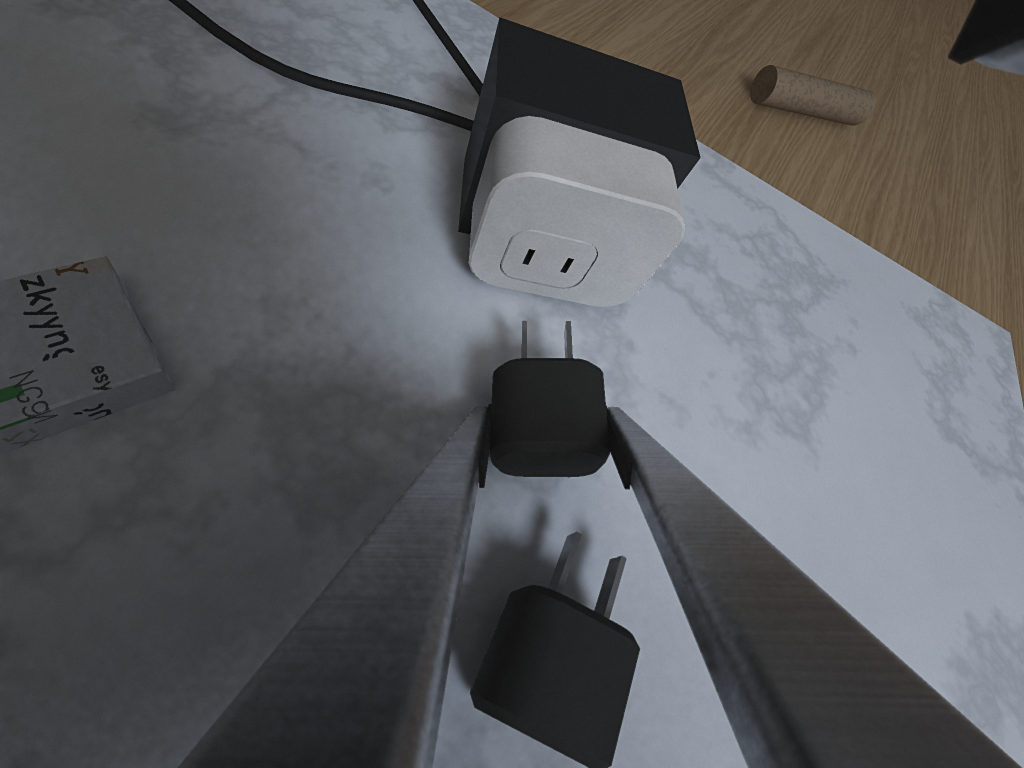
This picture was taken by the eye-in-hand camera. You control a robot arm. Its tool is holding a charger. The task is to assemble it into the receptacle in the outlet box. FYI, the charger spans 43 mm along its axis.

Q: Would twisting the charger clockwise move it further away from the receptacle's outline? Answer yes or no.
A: No
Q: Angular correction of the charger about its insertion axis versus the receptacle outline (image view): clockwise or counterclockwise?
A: clockwise
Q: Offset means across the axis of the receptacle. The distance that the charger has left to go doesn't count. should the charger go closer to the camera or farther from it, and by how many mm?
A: closer to the camera, 3 mm
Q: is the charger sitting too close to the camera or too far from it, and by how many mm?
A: too far from the camera, 3 mm
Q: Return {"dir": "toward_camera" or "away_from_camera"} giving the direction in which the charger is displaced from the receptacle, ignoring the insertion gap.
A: {"dir": "away_from_camera"}
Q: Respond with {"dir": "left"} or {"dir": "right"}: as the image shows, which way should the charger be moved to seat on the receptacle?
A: {"dir": "right"}
